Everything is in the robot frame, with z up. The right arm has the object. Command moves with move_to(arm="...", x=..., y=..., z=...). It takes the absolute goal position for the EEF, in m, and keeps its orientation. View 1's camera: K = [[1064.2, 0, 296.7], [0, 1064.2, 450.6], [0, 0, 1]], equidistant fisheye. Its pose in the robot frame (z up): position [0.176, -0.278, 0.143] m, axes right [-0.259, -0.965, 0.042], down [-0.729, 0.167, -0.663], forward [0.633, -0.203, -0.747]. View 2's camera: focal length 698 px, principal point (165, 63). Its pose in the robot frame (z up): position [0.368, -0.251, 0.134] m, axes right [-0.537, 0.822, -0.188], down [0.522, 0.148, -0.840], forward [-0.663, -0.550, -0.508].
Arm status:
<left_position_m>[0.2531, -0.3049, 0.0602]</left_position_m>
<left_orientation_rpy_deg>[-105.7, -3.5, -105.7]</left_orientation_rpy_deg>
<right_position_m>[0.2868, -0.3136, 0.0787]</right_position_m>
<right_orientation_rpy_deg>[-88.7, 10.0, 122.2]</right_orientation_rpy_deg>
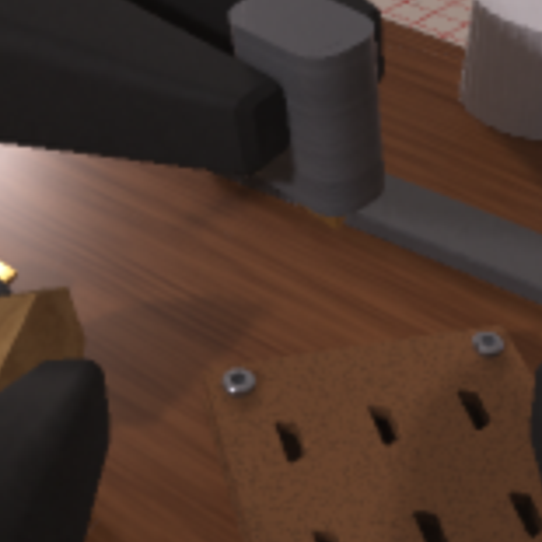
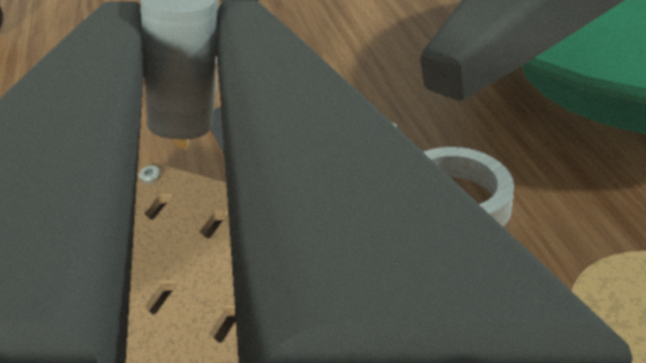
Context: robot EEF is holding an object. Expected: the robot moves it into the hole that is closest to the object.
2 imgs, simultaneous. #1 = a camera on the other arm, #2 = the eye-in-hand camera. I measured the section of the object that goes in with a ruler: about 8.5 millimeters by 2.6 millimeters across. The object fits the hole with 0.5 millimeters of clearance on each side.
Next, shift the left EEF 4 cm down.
move_to(arm="left", x=0.2531, y=-0.3049, z=0.0202)
